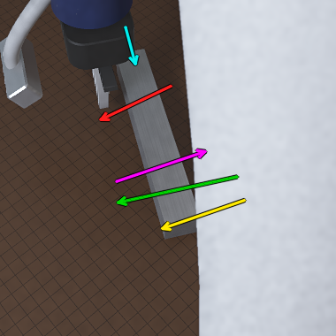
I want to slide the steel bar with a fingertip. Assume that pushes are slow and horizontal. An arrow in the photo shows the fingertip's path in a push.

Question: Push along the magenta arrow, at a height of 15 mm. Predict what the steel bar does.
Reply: It slides, and turns counterclockwise by about 35° (seen from above).
